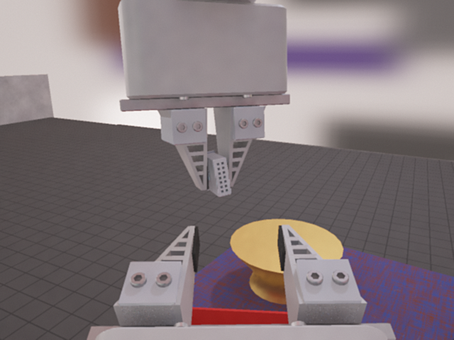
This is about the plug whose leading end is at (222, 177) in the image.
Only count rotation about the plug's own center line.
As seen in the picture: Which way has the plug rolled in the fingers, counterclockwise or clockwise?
counterclockwise
